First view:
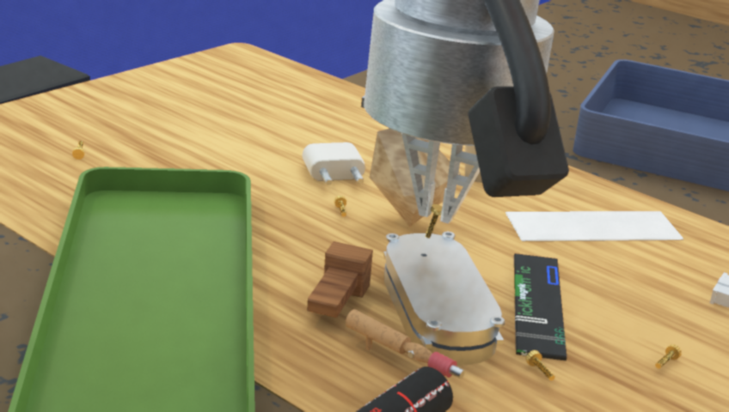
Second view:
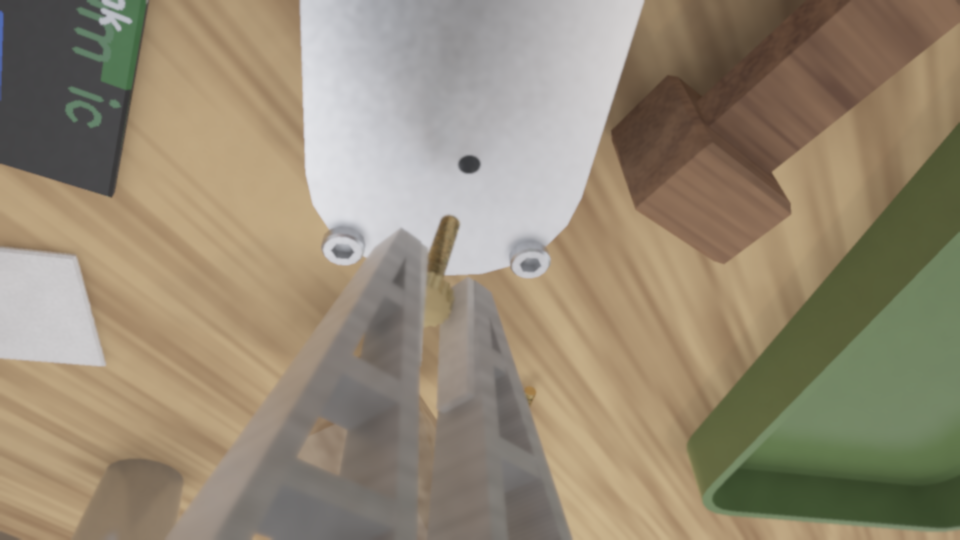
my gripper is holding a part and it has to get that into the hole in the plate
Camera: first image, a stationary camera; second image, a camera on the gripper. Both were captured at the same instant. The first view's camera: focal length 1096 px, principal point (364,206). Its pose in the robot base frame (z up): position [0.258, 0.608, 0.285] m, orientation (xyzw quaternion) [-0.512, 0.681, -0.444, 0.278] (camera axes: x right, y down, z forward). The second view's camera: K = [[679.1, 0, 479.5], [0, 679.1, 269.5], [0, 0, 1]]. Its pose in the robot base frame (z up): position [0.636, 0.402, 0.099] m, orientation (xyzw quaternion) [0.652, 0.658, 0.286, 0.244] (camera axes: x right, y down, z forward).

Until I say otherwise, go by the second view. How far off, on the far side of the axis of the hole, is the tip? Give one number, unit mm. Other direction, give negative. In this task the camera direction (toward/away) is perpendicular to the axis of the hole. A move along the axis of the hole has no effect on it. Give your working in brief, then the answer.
The second view: tip at (450,222), hole at (469,164)
The first view: tip at (427,237), hole at (423,255)
Let g be the gap along the axis, d the offset away from the second view's camera, and s the offset to the right in the second view
s ≈ -3.1 mm
In the second view it looks 7.8 mm out along the axis: 0.58 g + 0.82 d + 0.02 s = 7.8
In the first view it looks 9.2 mm out along the axis: 0.87 g + 0.43 d - 0.23 s = 9.2
Solving: g = 7.7 mm, d = 4.1 mm
Answer: 4.1
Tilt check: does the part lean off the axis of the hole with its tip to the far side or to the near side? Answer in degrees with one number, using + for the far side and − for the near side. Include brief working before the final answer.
Tip at (450,222)
10 mm back along its center line: (434,268)
If it were straight, that would be at (452,272)
The difference has a component of 3.4 px to the near side
At about 5.57 px/mm, that's 3.4 / 5.57 = 0.6 mm
Its tail end leans asin(0.6 / 10) = 3° that way, so its tip points to the far side
Answer: 3
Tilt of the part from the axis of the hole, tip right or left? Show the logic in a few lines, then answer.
Tip at (450,222)
10 mm back along its center line: (434,268)
If it were straight, that would be at (452,272)
The difference has a component of 17.1 px left
At about 7.75 px/mm, that's 17.1 / 7.75 = 2.2 mm
Its tail end leans asin(2.2 / 10) = 13° that way, so its tip points right
Answer: Right
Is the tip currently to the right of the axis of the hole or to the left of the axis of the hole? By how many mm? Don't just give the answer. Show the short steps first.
Tip at (450,222), hole at (469,164)
Gap along the axis ≈ 7.6 mm
Pushed straight in, it lands at (449,189)
Its miss has a component of 21.2 px left
Scale that way ≈ 6.86 px/mm
Offset = 21.2 / 6.86 = 3.1 mm
Answer: Left, 3.1 mm
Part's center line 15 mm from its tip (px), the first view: (437,211)
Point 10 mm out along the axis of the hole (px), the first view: (425,237)
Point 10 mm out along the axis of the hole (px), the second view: (472,208)
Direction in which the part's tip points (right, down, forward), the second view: [0.17, -0.64, 0.75]
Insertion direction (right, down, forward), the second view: [-0.05, -0.69, 0.72]
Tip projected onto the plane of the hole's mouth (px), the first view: (426,250)
